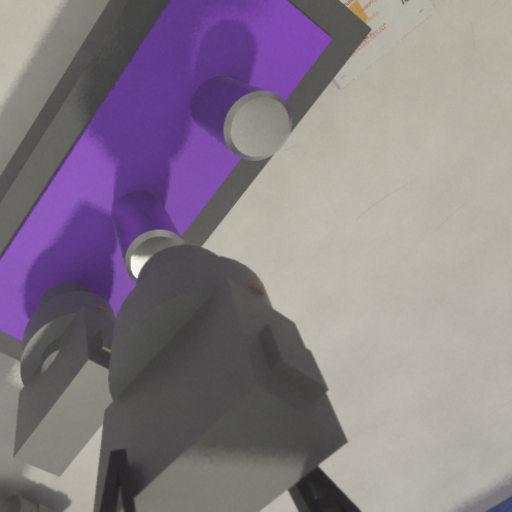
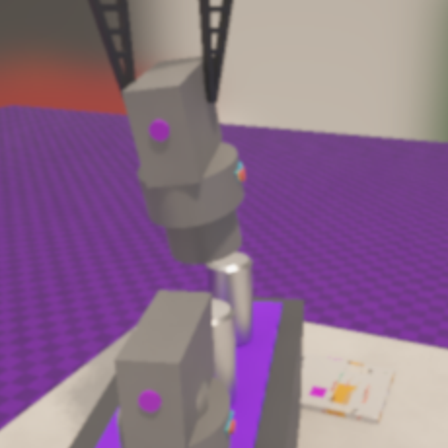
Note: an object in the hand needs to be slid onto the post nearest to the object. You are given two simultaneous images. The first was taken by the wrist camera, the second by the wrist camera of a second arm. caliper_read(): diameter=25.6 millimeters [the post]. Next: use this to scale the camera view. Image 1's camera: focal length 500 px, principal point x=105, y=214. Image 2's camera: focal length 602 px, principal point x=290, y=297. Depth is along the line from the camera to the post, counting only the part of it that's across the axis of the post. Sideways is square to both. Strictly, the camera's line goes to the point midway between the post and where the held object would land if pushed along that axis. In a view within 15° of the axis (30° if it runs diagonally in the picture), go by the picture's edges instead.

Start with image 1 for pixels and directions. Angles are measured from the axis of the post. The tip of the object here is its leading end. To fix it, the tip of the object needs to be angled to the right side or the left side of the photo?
It needs to be angled to the left side.
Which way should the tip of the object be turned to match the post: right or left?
Left
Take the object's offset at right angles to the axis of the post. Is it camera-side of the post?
Yes.
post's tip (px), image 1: x=157, y=261
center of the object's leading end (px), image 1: x=184, y=287
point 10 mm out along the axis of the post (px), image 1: x=163, y=273
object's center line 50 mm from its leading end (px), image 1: x=196, y=395
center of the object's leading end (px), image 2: x=206, y=247
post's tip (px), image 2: x=206, y=309
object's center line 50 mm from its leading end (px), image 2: x=183, y=139
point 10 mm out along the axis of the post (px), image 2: x=206, y=289
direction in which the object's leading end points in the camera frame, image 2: [0.12, 0.84, 0.53]
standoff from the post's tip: 28.8 mm
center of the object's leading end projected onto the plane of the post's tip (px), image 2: x=209, y=303
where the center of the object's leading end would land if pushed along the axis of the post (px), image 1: x=166, y=250
